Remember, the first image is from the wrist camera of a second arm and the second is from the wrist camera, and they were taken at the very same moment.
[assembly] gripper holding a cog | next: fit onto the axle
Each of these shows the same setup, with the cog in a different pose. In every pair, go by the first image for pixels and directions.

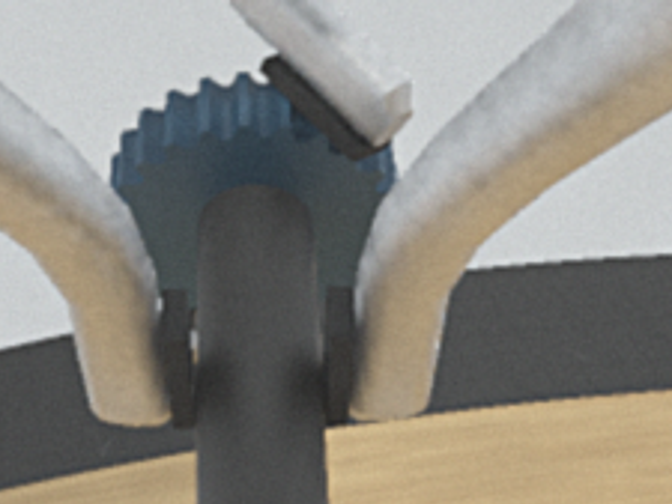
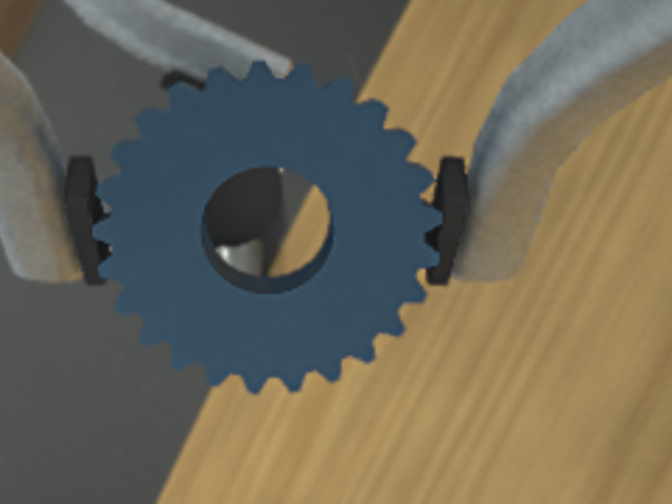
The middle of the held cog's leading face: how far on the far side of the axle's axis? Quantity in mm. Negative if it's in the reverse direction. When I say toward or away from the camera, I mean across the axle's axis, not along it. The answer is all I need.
4.8
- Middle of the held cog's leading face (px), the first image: (255, 232)
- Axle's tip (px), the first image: (255, 224)
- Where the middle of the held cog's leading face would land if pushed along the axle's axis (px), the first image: (255, 254)

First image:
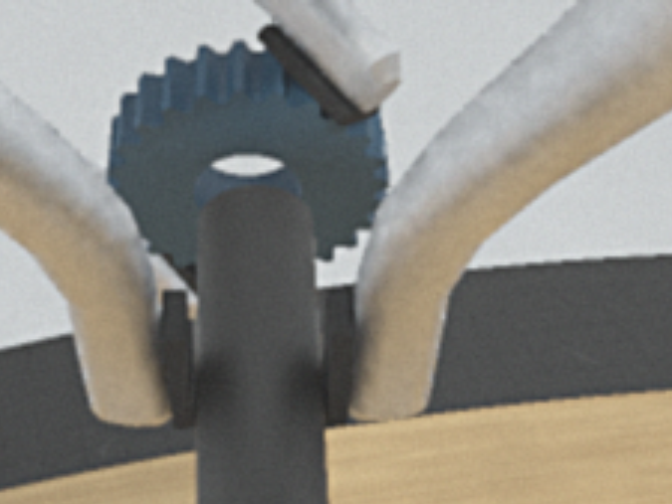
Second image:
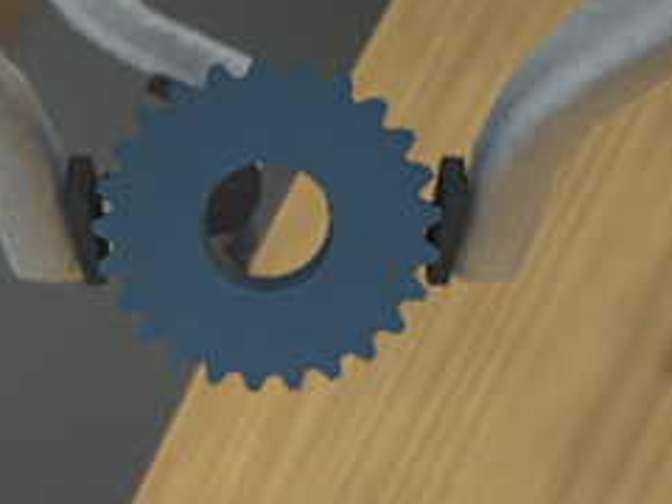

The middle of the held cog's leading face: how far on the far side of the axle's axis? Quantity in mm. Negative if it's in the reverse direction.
6.4
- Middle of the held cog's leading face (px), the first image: (247, 192)
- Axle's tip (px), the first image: (255, 224)
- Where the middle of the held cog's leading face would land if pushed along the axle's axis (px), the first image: (249, 265)

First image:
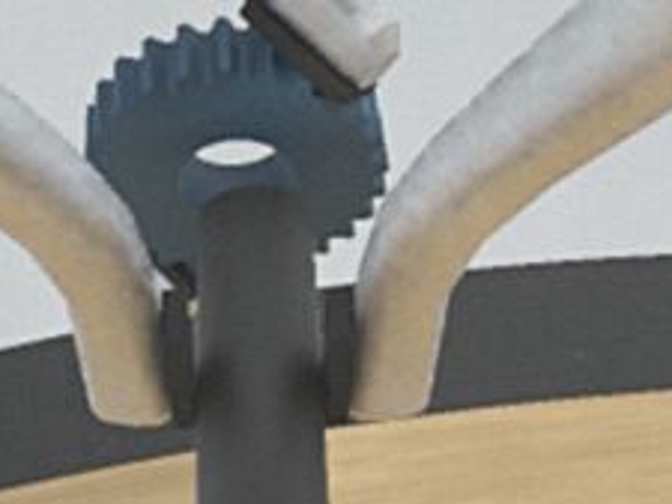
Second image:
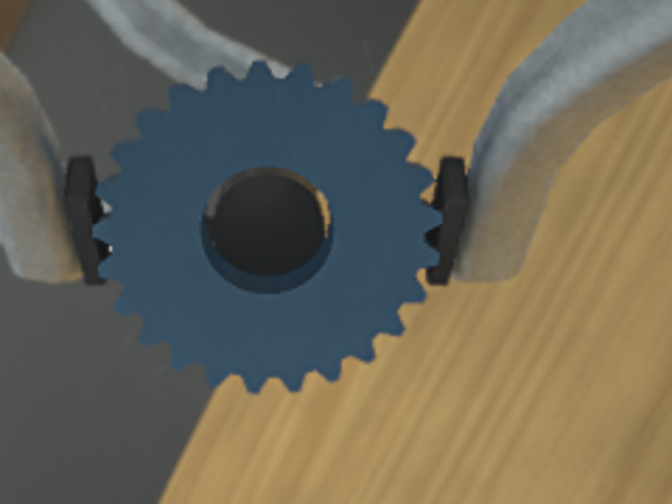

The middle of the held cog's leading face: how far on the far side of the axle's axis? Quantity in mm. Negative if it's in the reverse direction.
-1.1
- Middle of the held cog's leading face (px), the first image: (236, 181)
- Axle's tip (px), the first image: (255, 224)
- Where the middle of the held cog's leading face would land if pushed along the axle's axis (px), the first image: (237, 217)

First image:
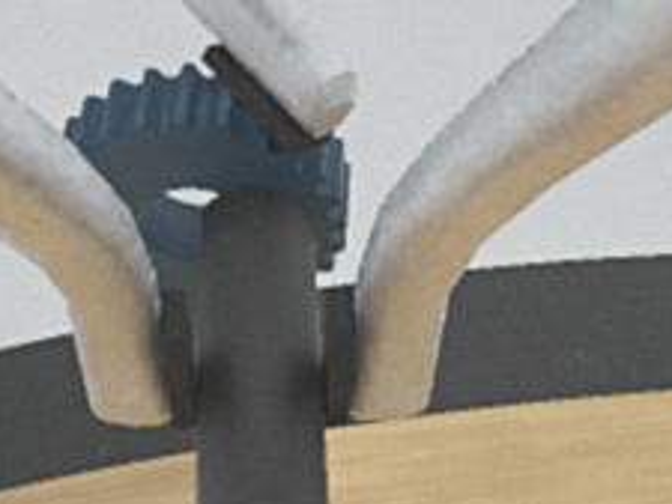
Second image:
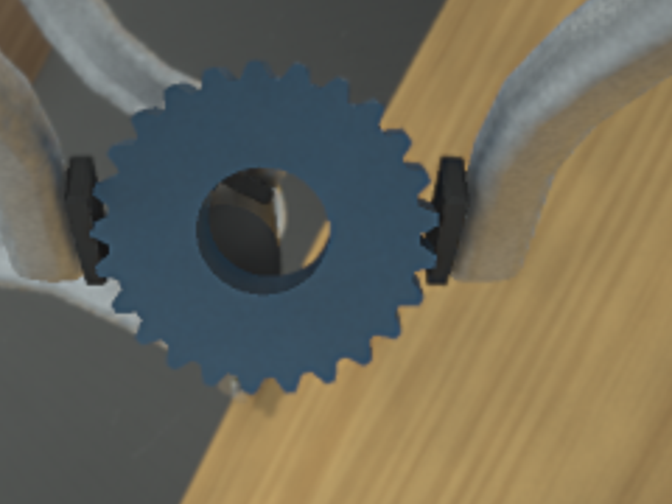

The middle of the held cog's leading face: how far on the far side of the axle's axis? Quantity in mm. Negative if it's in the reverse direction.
2.1
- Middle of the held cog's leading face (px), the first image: (194, 227)
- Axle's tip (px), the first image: (255, 224)
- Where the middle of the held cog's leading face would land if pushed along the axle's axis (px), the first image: (194, 238)

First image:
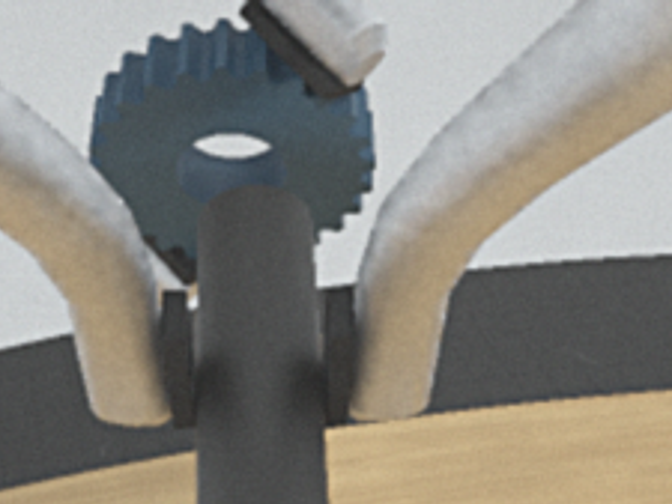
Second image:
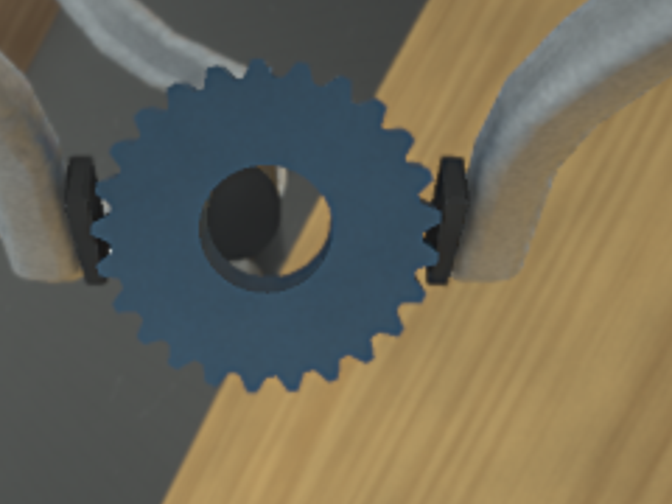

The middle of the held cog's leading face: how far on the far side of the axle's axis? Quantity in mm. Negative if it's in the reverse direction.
3.6
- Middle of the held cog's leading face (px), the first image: (231, 173)
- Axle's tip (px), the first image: (255, 224)
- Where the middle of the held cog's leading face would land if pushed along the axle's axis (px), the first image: (232, 248)

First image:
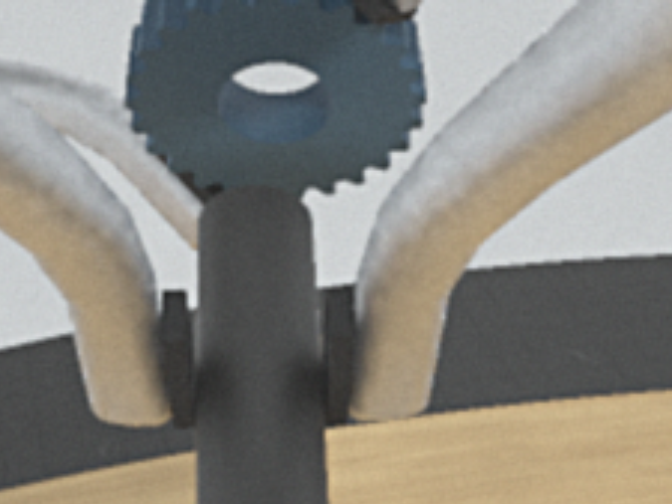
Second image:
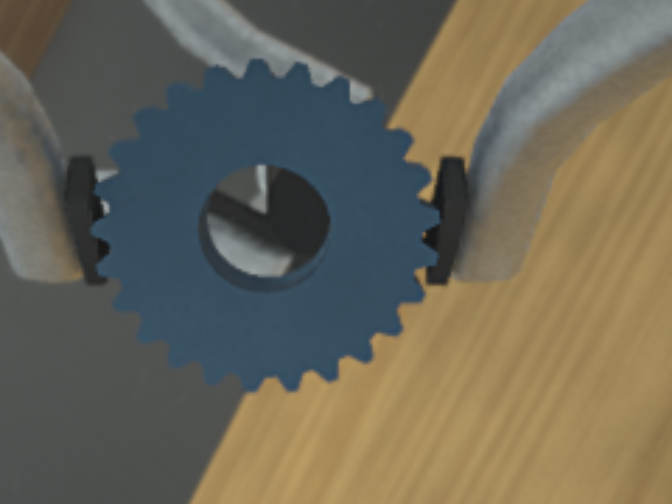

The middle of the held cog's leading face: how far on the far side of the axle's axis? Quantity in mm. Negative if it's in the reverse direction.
-4.9
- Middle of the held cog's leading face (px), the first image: (275, 105)
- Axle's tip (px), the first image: (255, 224)
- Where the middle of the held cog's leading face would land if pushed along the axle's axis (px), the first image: (279, 190)
